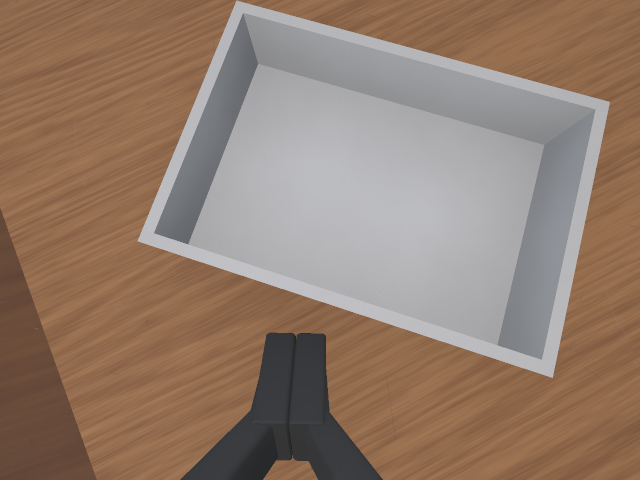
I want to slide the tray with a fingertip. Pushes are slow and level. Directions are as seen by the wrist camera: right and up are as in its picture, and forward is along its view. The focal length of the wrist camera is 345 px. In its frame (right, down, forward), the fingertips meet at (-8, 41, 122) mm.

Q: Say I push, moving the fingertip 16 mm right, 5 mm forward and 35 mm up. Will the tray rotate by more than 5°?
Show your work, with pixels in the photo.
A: The push goes from (297, 355) to (342, 255).
In the photo, it goes mostly up.
The center of mass is at (370, 189).
The push's line passes through the center of mass.
Pushing up, through the center of mass, slides it with almost no turn.
Answer: No

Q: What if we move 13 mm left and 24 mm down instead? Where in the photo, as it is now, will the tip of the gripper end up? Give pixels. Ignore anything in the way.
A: (260, 423)
